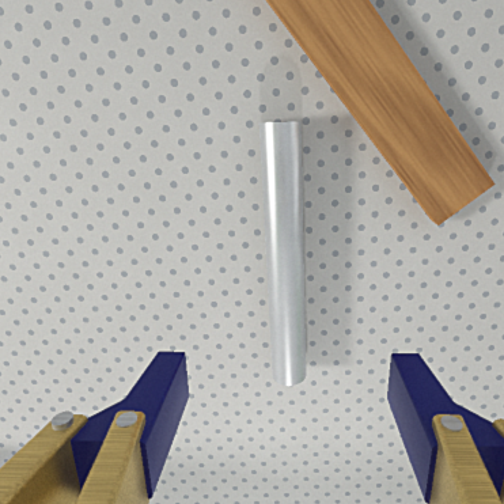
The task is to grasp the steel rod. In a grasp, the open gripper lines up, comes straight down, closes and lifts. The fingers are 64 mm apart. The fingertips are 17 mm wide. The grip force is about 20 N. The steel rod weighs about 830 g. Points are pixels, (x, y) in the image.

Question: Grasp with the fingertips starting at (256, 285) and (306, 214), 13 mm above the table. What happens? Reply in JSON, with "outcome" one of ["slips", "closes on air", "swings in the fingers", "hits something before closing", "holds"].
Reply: {"outcome": "hits something before closing"}
